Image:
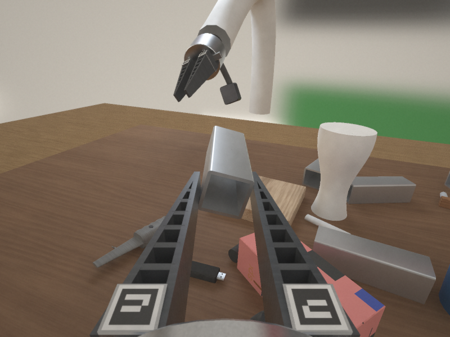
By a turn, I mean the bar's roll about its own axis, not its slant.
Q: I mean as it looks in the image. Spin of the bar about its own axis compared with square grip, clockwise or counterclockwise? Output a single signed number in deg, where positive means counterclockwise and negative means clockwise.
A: -16
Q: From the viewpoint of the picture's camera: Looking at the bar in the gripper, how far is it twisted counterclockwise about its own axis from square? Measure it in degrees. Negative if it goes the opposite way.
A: -16
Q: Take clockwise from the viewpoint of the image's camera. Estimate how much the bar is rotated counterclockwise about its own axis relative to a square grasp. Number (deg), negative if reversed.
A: -16
